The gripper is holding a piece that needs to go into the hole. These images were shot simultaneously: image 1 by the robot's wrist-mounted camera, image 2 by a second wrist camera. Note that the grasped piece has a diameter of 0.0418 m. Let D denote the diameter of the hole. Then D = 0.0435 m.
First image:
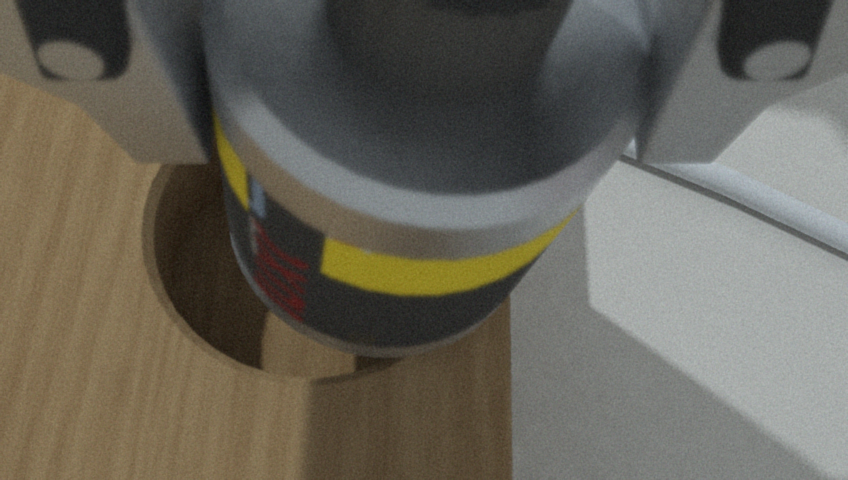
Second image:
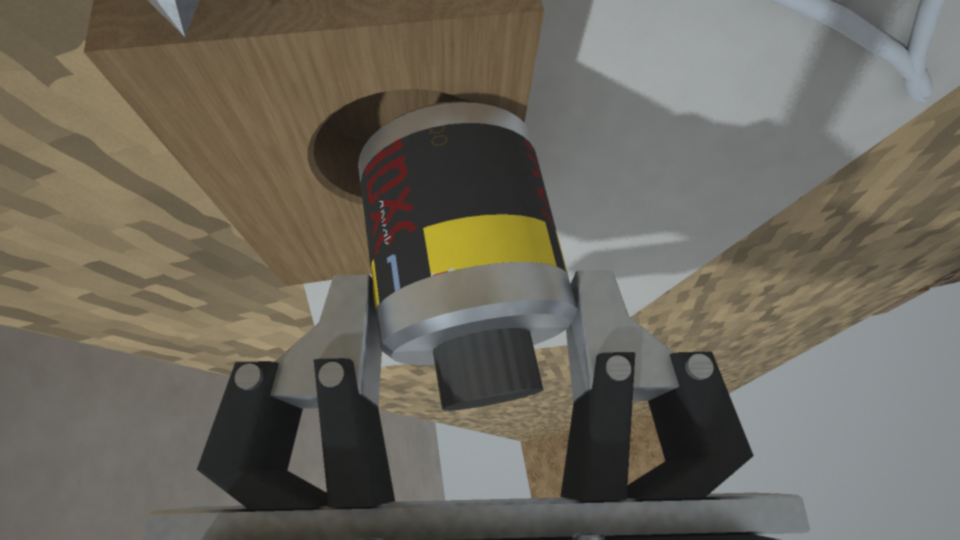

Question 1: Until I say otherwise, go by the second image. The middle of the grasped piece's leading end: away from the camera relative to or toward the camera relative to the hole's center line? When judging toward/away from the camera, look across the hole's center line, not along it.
toward

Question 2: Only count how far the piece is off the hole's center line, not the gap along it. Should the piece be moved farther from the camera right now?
Yes

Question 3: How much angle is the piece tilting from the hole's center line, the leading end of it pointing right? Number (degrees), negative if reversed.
-1

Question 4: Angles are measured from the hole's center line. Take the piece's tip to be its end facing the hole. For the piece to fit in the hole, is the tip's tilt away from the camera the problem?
No

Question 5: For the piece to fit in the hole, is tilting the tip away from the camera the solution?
Yes

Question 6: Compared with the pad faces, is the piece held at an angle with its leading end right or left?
left
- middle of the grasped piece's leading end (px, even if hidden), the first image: (380,216)
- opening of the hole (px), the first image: (312,224)
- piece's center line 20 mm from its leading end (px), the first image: (399,149)
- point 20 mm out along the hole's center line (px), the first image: (317,150)
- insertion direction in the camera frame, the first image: [-0.15, 0.43, 0.89]
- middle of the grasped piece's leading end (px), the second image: (445,154)
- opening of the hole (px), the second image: (407,158)
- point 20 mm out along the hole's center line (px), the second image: (417,230)
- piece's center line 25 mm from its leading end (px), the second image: (463,247)
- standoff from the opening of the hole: 1.2 mm
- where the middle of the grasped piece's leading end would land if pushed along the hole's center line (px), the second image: (445,150)
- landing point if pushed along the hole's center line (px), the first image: (379,220)

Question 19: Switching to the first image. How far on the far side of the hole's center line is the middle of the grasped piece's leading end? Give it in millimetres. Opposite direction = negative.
+2.1

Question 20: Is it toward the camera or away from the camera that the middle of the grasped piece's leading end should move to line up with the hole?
toward

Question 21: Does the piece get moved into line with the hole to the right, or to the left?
left

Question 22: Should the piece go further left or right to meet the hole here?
left

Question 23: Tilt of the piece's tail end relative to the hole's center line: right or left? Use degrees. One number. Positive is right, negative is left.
+1
